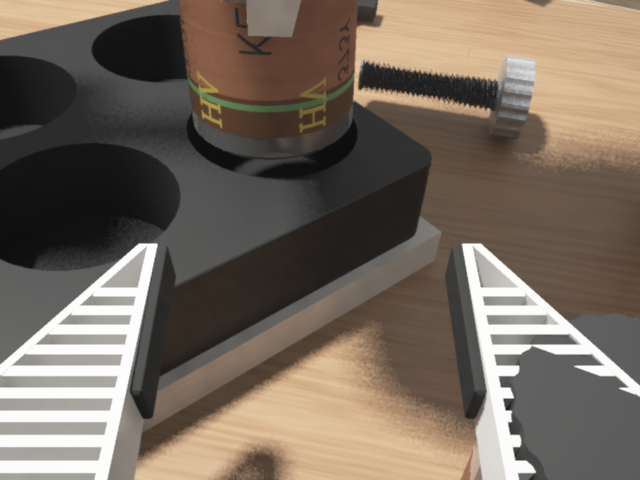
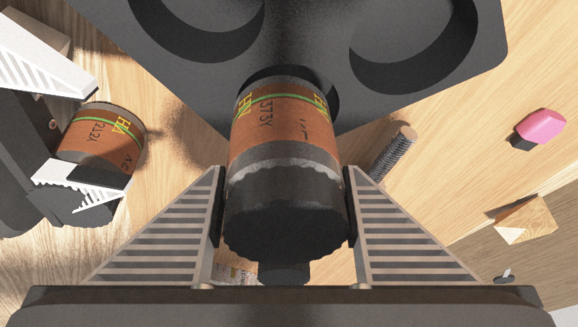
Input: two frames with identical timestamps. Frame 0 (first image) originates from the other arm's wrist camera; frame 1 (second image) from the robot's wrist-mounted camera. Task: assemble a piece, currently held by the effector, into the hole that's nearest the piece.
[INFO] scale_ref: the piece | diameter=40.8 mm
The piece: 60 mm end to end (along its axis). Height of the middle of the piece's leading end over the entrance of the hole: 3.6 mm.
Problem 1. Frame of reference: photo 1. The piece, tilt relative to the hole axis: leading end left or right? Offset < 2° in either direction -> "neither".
right
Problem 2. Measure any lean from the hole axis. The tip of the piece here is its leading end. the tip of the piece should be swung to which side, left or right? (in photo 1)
left
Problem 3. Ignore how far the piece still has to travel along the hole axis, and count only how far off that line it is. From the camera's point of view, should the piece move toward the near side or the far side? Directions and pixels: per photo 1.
Toward the far side.
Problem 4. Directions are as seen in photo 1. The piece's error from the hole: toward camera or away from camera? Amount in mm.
Toward camera, 2.8 mm.
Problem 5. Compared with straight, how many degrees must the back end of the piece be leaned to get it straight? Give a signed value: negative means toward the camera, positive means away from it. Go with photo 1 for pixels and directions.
-2.2°
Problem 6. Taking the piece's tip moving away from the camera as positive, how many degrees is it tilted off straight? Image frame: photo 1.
-2.2°
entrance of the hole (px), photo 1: [273, 126]
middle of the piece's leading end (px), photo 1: [273, 120]
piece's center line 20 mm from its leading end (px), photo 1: [270, 47]
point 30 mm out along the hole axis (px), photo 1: [276, 18]
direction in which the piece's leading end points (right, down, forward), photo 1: [-0.01, 0.77, 0.64]
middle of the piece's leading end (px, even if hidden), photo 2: [281, 114]
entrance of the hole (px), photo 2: [287, 108]
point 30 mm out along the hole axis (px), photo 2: [287, 160]
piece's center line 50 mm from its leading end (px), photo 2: [285, 209]
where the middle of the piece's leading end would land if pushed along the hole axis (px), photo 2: [281, 108]
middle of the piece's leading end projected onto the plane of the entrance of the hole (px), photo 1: [273, 132]
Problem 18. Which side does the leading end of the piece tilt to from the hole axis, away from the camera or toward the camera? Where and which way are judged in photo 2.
away
